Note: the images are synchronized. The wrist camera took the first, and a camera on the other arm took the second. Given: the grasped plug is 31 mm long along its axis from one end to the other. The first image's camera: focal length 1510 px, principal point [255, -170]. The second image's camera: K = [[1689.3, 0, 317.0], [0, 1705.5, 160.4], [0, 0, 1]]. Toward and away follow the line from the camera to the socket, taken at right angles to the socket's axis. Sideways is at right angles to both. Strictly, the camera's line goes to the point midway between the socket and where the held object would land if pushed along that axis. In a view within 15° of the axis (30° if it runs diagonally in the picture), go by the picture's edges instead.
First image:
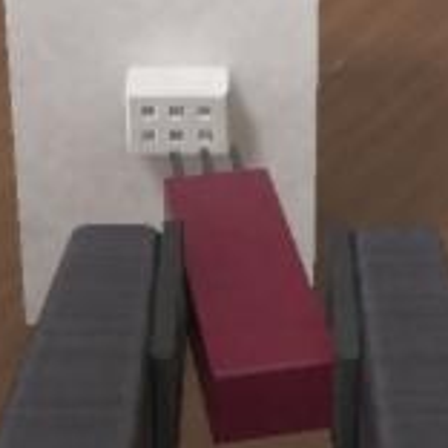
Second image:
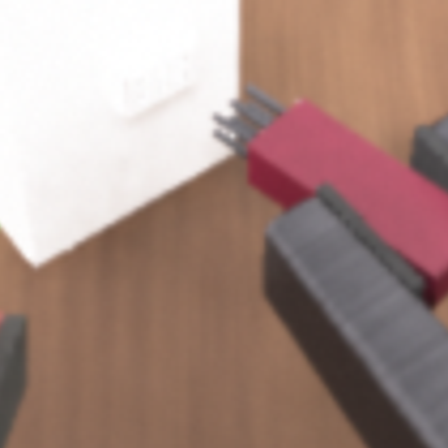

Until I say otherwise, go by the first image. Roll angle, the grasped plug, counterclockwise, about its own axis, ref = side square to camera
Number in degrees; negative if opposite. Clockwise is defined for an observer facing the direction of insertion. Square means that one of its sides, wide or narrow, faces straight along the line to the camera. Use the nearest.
-14

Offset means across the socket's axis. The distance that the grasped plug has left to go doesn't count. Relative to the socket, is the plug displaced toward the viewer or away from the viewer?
Toward the viewer

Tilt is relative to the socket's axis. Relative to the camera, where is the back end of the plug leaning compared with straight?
Toward the camera
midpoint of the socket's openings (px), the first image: [176, 124]
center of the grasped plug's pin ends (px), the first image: [203, 164]
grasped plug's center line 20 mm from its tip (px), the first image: [247, 307]
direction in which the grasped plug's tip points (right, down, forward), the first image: [-0.19, -0.32, 0.93]
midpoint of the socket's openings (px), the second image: [162, 79]
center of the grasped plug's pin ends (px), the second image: [230, 109]
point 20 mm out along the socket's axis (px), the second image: [275, 201]
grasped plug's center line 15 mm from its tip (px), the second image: [339, 184]
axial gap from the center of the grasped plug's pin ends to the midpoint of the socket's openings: 8.6 mm
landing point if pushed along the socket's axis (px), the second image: [183, 59]
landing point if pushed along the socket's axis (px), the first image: [206, 111]
